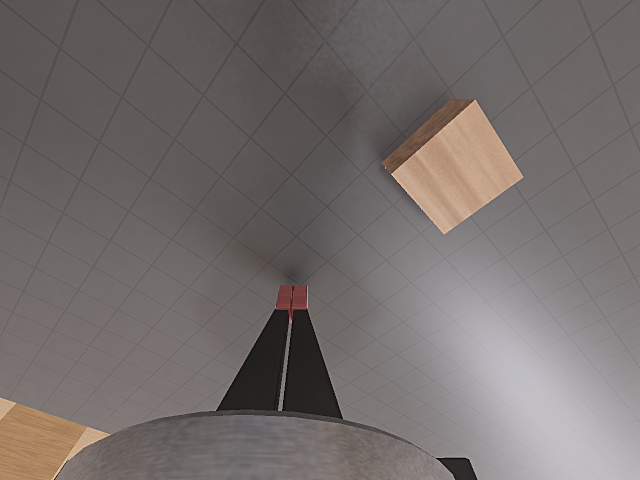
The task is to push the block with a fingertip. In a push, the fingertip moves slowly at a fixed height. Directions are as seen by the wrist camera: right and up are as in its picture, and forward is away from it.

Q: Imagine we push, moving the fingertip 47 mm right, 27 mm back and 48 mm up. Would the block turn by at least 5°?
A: Yes
